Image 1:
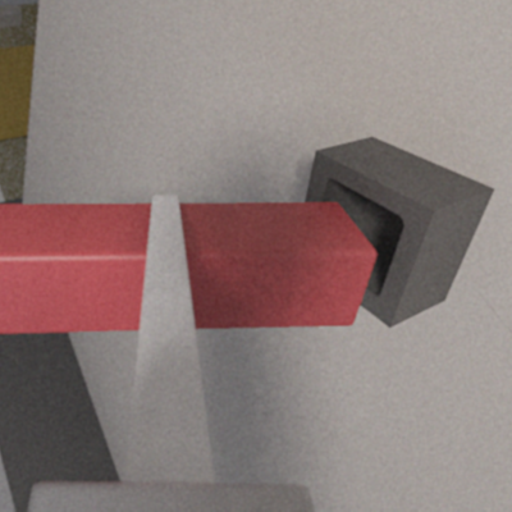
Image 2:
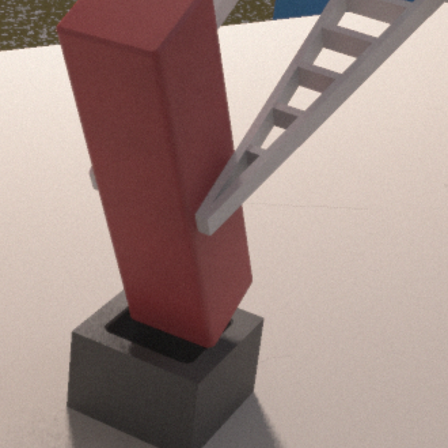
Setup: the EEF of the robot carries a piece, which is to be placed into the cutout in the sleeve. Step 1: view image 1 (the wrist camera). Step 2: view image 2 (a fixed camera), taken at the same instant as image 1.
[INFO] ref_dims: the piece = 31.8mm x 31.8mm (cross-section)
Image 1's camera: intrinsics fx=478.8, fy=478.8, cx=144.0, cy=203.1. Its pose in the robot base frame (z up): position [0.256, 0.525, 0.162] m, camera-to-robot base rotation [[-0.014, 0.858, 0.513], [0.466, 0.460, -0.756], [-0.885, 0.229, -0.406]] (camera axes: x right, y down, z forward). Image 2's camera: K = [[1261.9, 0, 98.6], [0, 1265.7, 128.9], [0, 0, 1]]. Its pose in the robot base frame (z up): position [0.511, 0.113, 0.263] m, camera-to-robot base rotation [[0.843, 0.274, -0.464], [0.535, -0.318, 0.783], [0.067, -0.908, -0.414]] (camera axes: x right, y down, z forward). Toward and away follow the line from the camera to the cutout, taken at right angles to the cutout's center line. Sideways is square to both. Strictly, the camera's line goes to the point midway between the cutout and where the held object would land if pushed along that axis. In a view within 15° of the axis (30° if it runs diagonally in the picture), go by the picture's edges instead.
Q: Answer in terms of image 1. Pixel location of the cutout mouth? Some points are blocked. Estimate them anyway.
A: (351, 236)
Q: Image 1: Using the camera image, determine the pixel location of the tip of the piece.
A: (346, 262)
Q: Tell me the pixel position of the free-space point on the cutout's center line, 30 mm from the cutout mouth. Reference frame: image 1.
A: (287, 259)
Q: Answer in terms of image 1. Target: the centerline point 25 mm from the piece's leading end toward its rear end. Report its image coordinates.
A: (274, 263)
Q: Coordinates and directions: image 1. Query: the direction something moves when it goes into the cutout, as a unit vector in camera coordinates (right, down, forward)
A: [0.88, -0.23, 0.41]
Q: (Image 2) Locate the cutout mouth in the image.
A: (169, 324)
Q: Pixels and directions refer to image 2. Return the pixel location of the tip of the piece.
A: (192, 299)
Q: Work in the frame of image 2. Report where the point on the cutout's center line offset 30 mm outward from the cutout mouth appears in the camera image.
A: (178, 246)
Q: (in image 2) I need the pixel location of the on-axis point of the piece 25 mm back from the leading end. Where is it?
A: (182, 252)
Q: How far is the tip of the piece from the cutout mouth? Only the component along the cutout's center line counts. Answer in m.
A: 0.0083 m
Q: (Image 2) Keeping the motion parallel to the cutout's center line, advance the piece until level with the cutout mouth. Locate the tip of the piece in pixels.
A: (189, 320)
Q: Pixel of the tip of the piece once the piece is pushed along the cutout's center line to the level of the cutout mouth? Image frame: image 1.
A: (363, 255)
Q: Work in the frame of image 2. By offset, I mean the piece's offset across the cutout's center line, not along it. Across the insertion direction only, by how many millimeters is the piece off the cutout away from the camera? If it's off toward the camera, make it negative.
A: +4.0 mm
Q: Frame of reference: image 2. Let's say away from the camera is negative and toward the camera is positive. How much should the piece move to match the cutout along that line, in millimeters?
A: +4.0 mm
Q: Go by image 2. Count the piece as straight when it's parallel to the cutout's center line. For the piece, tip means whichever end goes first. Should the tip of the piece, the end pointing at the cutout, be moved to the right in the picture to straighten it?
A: No
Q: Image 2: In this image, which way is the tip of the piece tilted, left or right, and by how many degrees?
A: Right, 11 degrees
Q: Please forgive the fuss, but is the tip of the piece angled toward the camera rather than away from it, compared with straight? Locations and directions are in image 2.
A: No
